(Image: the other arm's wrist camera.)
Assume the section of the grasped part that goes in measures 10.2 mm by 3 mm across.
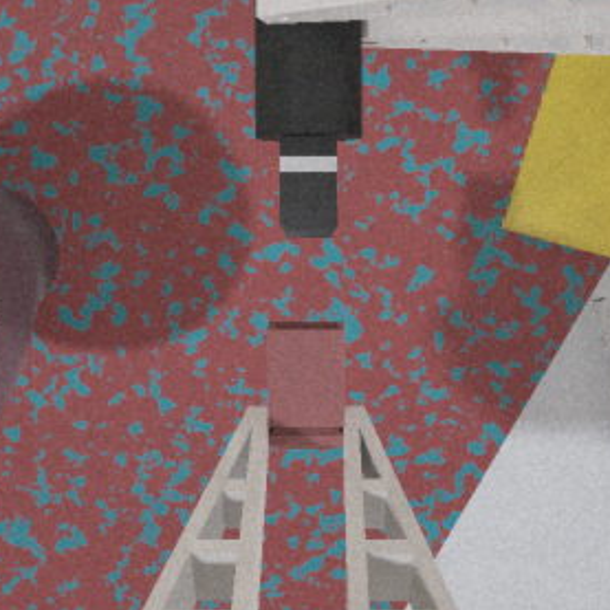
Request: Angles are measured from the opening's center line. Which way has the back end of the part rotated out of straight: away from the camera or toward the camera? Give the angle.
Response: Away from the camera, 11°

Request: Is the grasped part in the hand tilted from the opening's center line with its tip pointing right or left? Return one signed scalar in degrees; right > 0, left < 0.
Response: 0

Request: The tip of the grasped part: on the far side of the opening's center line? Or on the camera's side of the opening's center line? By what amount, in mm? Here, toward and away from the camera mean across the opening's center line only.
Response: Camera's side, 3.2 mm

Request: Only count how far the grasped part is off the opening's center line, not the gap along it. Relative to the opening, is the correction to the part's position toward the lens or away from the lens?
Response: Away from the lens

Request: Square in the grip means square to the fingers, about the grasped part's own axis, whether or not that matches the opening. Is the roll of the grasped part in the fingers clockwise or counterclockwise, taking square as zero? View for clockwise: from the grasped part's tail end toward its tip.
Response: Counterclockwise
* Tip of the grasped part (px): (308, 237)
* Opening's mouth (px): (306, 325)
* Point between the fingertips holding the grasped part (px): (280, 15)
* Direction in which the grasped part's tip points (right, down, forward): [0.00, 1.00, 0.04]
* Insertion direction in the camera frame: [0.00, 0.98, 0.22]
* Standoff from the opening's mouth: 17.0 mm
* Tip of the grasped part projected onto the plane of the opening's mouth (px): (309, 329)
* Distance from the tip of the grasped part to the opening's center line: 3.2 mm
